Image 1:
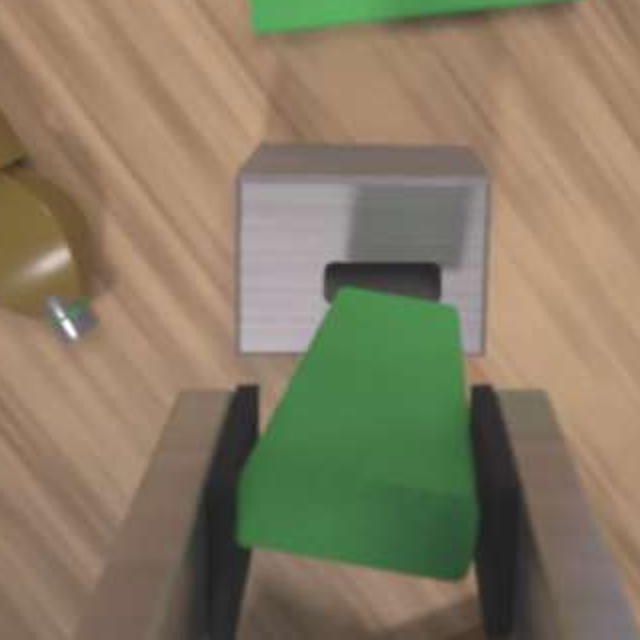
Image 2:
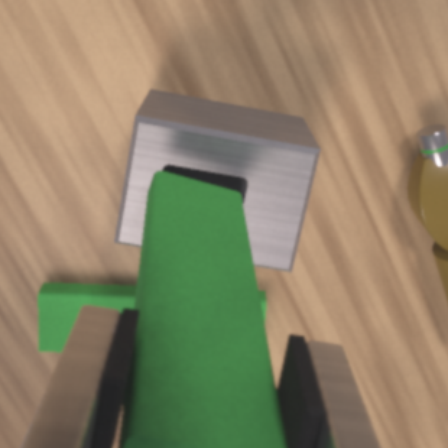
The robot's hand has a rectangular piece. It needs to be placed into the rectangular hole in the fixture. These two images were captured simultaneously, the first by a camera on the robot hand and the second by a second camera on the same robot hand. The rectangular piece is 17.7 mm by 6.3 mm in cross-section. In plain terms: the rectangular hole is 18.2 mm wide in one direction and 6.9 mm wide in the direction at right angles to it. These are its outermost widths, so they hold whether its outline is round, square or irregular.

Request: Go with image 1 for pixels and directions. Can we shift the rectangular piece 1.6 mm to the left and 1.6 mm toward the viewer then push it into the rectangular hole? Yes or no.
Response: No. Swing the rectangular piece's tail end 4° to the right and 7° away from the viewer, pivoting on its tip. Twist it 8° anticlockwise, as seen from its tail end. Then make that move, and slide it straight in.

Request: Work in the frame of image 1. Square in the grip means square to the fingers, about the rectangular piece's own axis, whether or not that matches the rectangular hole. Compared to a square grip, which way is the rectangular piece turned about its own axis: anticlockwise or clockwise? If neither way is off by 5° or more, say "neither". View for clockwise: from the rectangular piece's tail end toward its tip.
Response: Clockwise
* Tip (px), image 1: (395, 317)
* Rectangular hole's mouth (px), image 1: (382, 283)
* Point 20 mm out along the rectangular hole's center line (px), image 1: (384, 334)
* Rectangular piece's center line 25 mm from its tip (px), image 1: (384, 373)
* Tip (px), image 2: (194, 195)
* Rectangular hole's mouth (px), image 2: (203, 186)
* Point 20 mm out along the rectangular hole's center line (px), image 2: (200, 224)
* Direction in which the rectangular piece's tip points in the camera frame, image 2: [-0.09, -0.35, 0.93]
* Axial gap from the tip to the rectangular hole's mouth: 10.2 mm
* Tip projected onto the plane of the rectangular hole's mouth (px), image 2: (196, 177)
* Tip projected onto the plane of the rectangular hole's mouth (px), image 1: (393, 293)

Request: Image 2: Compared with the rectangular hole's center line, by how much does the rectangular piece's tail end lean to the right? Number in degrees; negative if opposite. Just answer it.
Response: 4

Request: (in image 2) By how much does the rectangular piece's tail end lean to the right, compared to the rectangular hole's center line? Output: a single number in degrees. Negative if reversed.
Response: 4
